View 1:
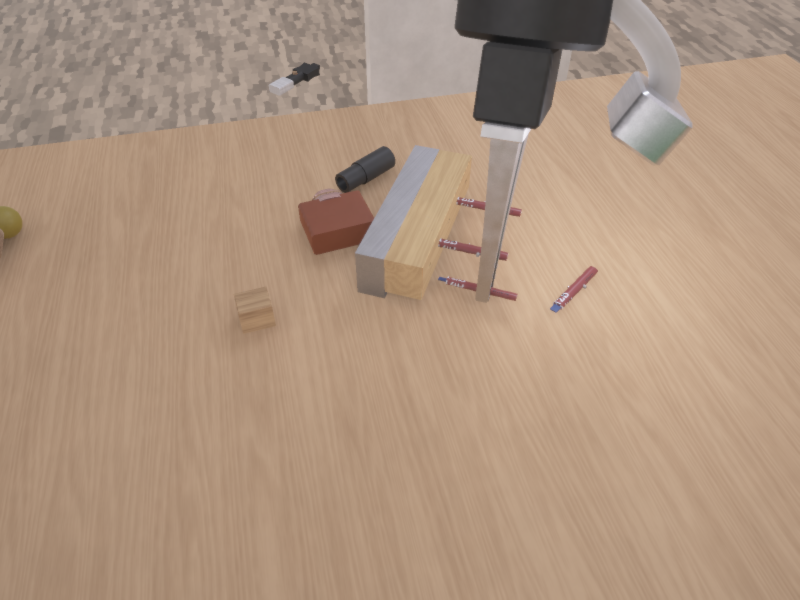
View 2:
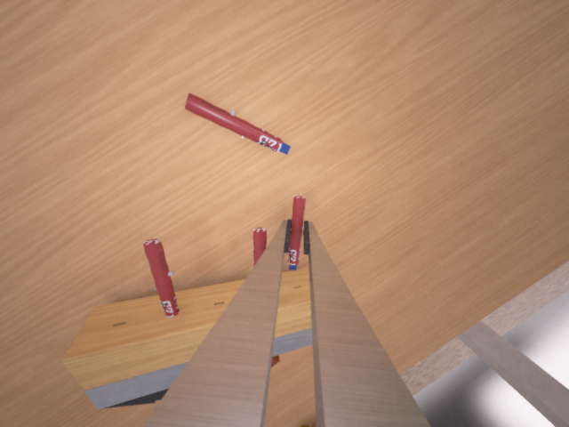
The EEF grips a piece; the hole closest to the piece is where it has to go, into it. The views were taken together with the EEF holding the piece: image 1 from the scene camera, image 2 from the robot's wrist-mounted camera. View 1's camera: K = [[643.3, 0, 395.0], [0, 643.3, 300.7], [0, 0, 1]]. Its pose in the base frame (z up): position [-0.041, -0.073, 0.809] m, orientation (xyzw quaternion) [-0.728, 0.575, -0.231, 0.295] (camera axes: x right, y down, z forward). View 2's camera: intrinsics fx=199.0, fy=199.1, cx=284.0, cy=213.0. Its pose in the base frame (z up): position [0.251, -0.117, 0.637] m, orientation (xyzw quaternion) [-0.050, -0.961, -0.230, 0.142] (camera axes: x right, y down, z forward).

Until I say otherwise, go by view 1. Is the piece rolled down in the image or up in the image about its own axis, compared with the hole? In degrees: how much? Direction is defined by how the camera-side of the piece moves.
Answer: Unclear from this view: probably between 38° up and 7° up. A closer look or another angle would help.

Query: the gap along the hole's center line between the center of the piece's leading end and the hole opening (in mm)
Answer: 5.7 mm

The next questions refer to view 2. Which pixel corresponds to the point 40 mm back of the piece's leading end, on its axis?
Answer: [298, 207]

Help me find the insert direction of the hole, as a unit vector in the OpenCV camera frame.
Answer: [-0.05, 0.90, 0.43]

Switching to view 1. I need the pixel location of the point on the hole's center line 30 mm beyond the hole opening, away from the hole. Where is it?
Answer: [481, 277]

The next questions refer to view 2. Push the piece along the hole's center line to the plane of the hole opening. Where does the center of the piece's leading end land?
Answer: [292, 276]

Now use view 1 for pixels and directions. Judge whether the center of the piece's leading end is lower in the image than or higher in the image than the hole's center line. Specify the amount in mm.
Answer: Lower, 5.8 mm

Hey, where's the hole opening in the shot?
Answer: [429, 265]

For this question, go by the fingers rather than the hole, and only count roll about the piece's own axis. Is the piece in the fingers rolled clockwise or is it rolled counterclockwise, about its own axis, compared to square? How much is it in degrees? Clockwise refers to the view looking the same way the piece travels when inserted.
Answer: Unclear from this view: probably between 17° clockwise and 13° counterclockwise. A closer look or another angle would help.

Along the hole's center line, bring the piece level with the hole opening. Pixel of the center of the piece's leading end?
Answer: [429, 276]

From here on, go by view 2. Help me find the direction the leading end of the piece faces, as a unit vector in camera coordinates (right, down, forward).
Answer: [-0.06, 0.91, 0.42]

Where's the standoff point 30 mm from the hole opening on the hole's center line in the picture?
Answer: [301, 242]

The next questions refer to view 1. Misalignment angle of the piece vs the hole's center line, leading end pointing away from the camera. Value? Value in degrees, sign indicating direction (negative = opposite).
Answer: 0

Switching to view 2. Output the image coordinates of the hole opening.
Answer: [297, 287]

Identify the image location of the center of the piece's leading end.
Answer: [292, 269]

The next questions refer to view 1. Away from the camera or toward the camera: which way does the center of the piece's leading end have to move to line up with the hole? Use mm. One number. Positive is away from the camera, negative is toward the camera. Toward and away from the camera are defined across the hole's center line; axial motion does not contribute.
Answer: -6.0

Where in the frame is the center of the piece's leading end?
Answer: [438, 278]

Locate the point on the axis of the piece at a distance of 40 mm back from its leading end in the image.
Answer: [507, 295]

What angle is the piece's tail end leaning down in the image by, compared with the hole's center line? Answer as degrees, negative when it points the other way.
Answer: +1
